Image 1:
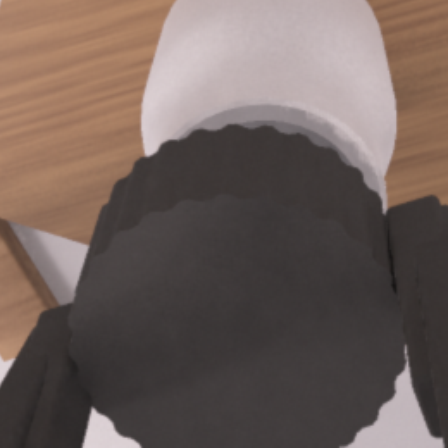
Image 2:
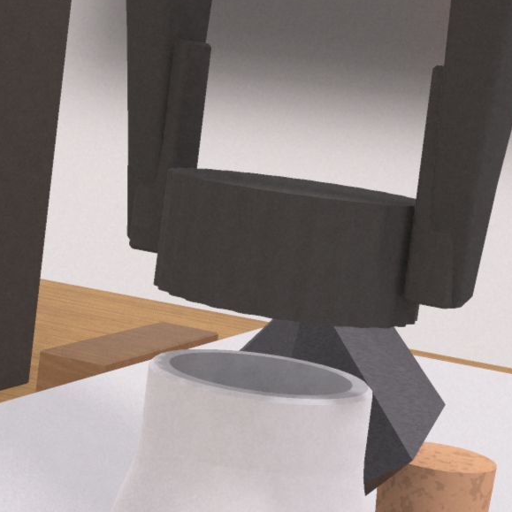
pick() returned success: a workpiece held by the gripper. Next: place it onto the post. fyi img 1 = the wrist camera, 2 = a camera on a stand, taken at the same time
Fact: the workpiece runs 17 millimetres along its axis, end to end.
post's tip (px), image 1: (265, 210)
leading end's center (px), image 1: (244, 260)
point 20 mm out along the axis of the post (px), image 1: (262, 296)
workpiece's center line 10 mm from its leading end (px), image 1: (241, 307)
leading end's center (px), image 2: (284, 300)
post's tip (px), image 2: (260, 372)
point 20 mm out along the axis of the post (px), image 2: (277, 238)
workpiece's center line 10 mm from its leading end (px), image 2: (293, 232)
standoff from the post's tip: 11.3 mm
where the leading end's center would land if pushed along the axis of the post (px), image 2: (274, 376)
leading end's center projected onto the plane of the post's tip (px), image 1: (247, 214)

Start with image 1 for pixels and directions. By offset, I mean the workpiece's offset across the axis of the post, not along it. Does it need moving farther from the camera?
No.

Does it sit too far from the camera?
Yes.

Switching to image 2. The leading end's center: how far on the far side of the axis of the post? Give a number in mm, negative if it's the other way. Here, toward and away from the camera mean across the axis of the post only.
-1.3

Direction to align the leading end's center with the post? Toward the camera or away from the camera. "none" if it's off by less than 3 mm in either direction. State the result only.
none
